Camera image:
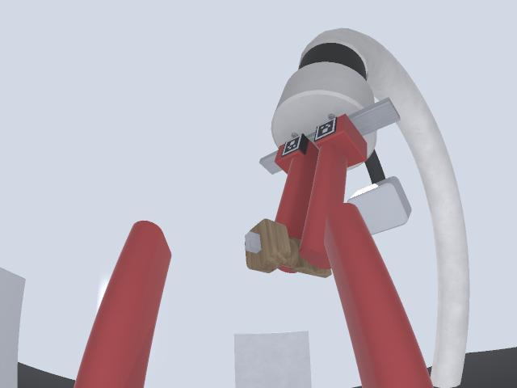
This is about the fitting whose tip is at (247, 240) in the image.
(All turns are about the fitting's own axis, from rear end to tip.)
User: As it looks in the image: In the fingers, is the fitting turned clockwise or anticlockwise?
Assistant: Anticlockwise
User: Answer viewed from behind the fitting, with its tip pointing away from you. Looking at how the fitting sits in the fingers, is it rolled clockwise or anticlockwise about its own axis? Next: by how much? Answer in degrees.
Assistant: 18° clockwise
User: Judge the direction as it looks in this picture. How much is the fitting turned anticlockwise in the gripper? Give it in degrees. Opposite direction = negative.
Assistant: +18
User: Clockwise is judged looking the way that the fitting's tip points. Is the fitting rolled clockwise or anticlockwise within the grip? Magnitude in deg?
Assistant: 18° clockwise
